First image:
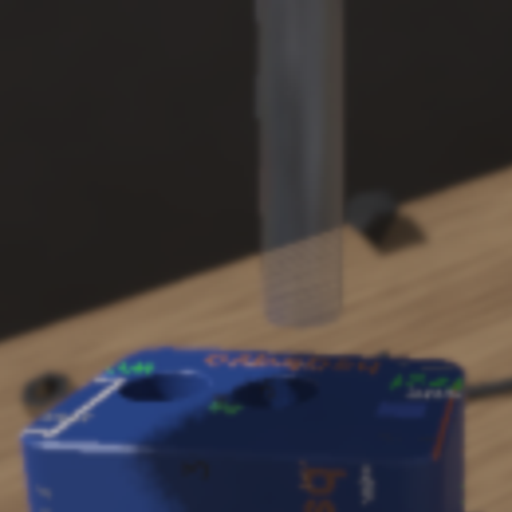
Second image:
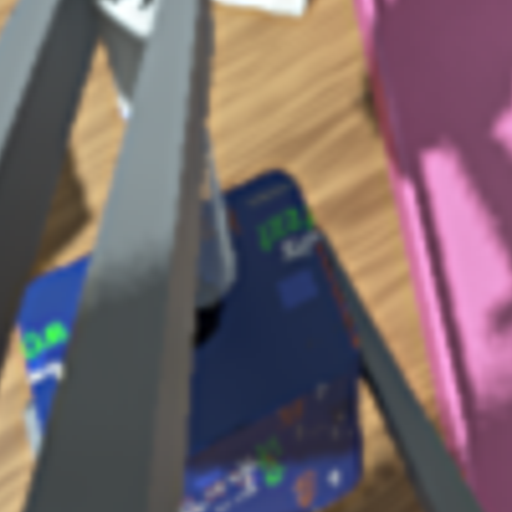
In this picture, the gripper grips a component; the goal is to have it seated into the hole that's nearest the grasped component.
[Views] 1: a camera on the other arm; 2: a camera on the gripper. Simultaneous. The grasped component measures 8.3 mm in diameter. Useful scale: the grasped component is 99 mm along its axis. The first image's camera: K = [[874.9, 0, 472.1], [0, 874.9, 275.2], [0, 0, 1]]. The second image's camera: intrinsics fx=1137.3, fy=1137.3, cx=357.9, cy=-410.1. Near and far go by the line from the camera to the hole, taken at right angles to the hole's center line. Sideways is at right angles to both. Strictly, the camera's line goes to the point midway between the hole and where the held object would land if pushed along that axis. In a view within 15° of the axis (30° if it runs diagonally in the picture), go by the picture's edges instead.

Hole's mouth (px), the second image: x=188, y=310
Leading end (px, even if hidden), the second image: x=203, y=274
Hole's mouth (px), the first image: x=275, y=390
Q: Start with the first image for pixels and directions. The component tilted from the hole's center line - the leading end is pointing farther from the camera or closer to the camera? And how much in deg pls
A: Closer, 1 degree
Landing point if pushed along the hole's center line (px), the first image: x=305, y=389
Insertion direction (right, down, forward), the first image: [-0.01, 0.97, 0.25]
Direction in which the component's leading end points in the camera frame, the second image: [0.00, 0.77, 0.64]
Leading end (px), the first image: x=303, y=318
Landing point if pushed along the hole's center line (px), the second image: x=209, y=295
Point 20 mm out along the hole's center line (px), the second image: x=170, y=256
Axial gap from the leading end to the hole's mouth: 8 mm
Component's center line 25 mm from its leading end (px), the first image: x=300, y=76
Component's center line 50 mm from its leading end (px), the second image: x=159, y=87
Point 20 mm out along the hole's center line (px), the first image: x=267, y=207
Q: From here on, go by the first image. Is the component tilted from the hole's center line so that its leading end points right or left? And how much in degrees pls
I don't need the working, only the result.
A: Left, 1 degree
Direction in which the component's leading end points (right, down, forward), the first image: [-0.03, 0.97, 0.22]
